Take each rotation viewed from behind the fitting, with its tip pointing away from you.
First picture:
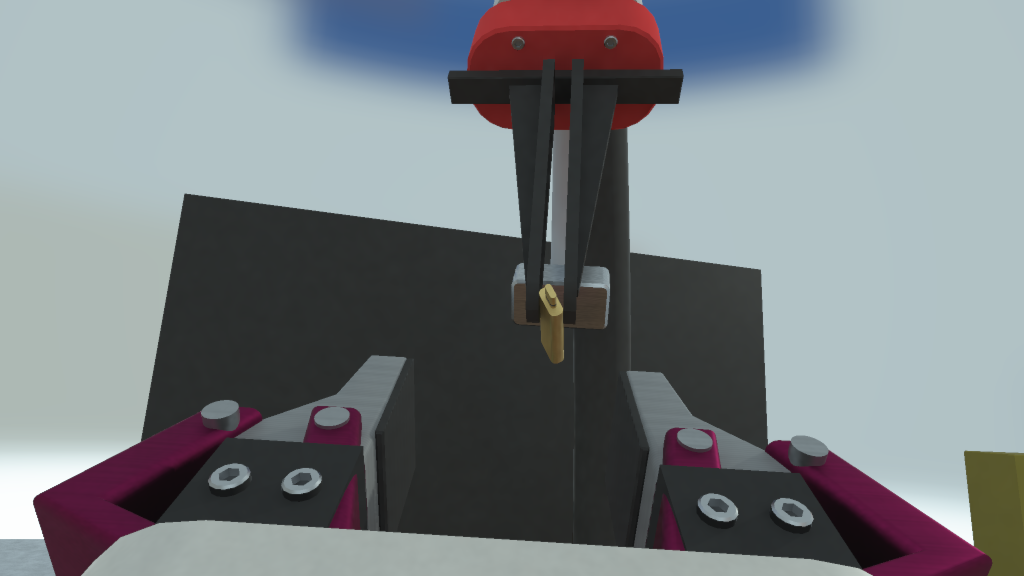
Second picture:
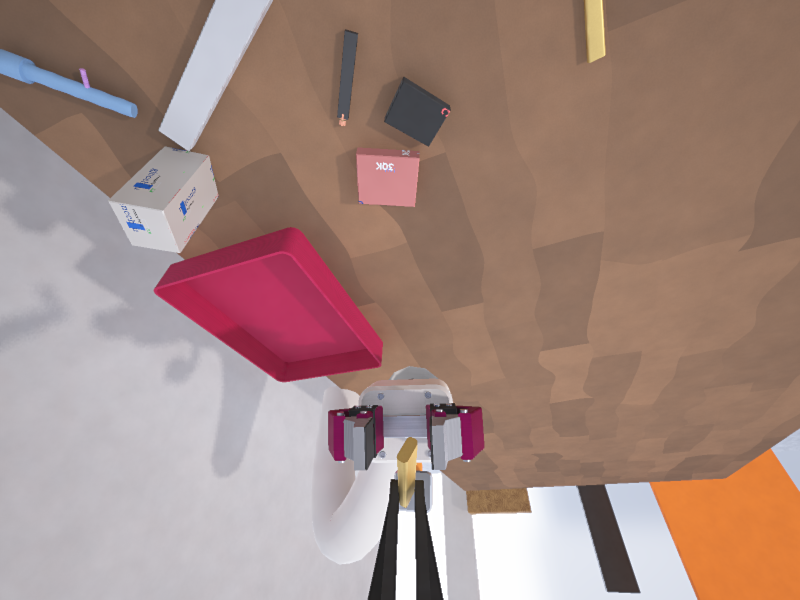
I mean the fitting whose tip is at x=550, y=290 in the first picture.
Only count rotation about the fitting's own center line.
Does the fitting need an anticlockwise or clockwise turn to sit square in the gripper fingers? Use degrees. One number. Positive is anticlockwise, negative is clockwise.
28
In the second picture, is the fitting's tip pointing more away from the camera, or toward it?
away
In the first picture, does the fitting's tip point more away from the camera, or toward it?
toward
